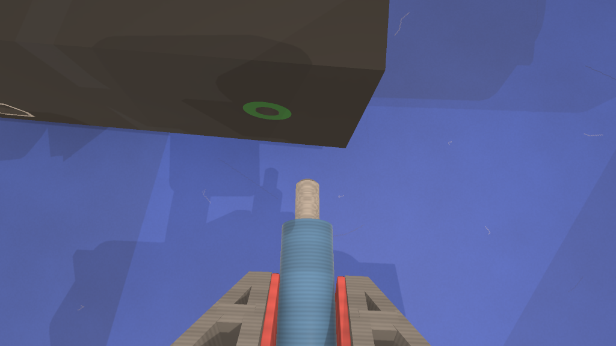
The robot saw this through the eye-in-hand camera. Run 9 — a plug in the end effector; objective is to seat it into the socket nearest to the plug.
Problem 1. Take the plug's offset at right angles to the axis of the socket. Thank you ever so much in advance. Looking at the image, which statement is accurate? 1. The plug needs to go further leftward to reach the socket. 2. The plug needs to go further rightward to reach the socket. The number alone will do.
1

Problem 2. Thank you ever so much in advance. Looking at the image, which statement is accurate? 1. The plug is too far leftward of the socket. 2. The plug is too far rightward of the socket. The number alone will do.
2

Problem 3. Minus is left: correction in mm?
-11.5 mm

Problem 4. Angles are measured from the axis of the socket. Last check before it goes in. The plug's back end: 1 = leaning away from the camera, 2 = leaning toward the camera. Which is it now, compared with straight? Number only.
2

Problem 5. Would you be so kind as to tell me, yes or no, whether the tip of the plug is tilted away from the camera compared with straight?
Yes

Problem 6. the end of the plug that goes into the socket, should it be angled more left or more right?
right

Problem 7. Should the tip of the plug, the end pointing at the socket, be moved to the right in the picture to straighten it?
Yes
